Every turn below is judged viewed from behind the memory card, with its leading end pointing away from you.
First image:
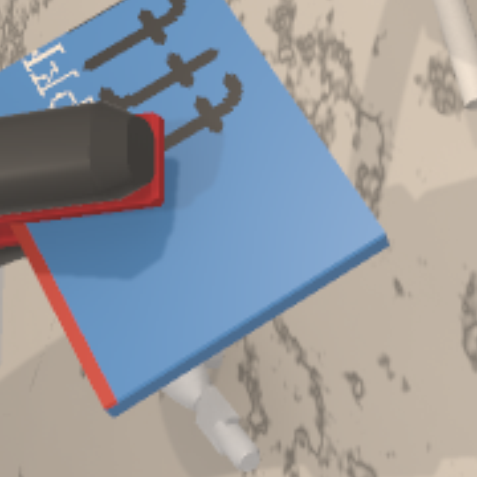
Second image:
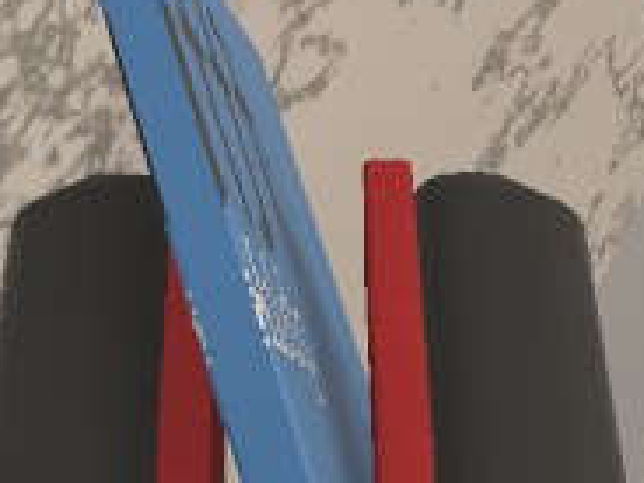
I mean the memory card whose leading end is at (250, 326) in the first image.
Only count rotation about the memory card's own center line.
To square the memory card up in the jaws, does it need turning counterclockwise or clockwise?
Clockwise
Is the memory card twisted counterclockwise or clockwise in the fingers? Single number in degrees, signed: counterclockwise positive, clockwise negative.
17
